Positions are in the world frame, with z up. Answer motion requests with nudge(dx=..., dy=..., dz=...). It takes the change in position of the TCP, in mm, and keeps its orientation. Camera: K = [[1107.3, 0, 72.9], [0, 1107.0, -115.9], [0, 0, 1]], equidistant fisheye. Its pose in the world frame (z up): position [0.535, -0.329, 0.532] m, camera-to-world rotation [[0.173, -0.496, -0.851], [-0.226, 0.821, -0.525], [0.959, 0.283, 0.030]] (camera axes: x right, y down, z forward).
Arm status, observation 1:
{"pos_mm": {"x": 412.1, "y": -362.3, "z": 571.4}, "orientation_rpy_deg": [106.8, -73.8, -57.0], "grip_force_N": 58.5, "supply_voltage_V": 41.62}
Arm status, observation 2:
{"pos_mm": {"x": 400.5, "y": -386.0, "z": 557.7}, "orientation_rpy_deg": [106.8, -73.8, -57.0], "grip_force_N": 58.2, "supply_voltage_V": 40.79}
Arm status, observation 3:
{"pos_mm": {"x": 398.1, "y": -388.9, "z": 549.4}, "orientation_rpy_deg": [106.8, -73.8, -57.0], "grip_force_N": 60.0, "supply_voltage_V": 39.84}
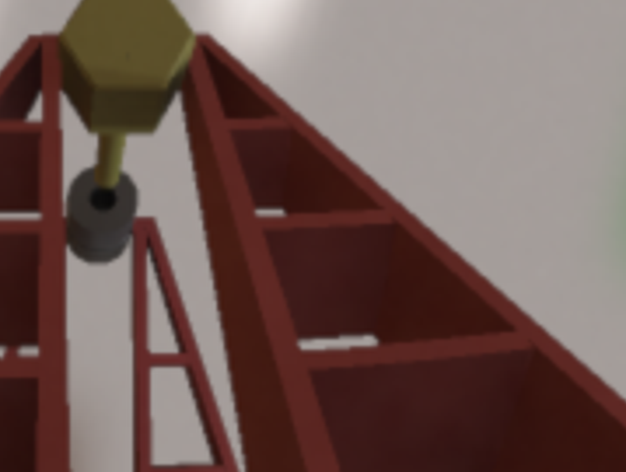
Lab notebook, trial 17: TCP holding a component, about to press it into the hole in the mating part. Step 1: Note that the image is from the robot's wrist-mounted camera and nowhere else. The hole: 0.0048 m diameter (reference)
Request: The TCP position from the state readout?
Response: {"x": 398.1, "y": -388.9, "z": 549.4}
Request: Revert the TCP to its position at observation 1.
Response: nudge(dx=14.0, dy=26.6, dz=22.0)
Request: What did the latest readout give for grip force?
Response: 60.0 N
